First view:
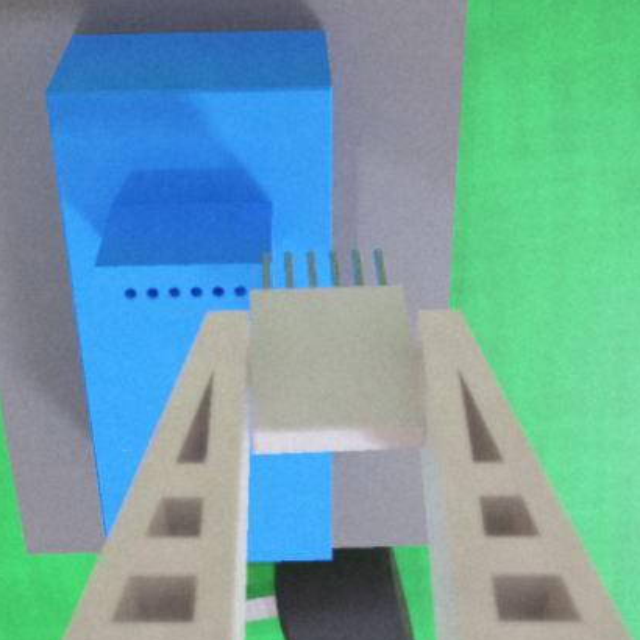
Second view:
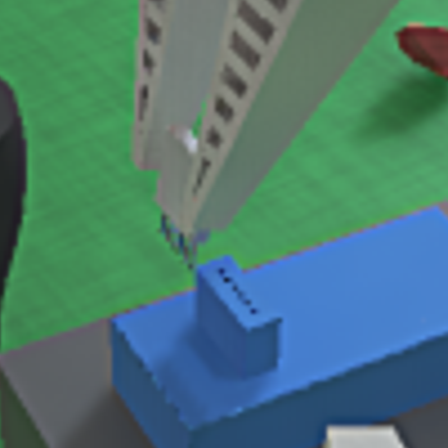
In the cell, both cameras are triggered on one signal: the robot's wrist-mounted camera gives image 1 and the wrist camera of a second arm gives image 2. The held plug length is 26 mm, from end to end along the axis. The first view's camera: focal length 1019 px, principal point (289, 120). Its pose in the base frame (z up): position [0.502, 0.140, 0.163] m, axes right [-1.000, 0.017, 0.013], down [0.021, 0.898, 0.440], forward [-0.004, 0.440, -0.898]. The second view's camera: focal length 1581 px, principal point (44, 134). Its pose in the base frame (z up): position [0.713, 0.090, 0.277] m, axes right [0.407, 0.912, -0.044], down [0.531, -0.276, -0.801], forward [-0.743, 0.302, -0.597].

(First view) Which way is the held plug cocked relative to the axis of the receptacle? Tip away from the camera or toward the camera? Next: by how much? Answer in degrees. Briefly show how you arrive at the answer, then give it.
Tip at (321, 253)
20 mm back along its center line: (334, 393)
If it were straight, that would be at (330, 370)
The difference has a component of 24.7 px away from the camera
At about 8.16 px/mm, that's 24.7 / 8.16 = 3.0 mm
Its back end leans asin(3.0 / 20) = 9° that way, so its tip points toward the camera
So: Toward, 9°

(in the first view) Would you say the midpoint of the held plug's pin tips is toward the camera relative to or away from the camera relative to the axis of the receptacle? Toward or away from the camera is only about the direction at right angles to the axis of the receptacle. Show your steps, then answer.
The first view: tip at (321, 253), receptacle at (185, 292)
The second view: tip at (176, 250), receptacle at (237, 291)
Let g be the gap along the axis, d the offset away from the first view's camera, and s the offset to the right in the first view
s ≈ 15.5 mm
In the first view it looks -6.1 mm out along the axis: 0.59 g + 0.8 d - 0.09 s = -6.1
In the second view it looks -12.6 mm across the axis (right is positive): 0.89 d - 0.46 s = -12.6
Solving: g = 0.4 mm, d = -6.1 mm
So: Toward

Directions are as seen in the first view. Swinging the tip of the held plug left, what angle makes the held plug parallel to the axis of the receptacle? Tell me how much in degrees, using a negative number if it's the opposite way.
-2

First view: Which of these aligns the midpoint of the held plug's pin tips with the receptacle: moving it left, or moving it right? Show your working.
Tip at (321, 253), receptacle at (185, 292)
Gap along the axis ≈ 0.4 mm
Pushed straight in, it lands at (321, 251)
Its miss has a component of 134.9 px right
Scale that way ≈ 8.72 px/mm
Offset = 134.9 / 8.72 = 15.5 mm
So: Left

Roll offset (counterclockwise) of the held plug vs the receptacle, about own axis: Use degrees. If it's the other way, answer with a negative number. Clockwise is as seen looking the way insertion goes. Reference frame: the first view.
0
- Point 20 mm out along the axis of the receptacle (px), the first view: (169, 413)
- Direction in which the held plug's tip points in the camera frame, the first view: [-0.04, -0.57, 0.82]
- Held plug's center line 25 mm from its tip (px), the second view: (193, 146)
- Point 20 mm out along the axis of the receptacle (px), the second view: (240, 212)
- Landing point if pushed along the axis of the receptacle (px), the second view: (176, 251)
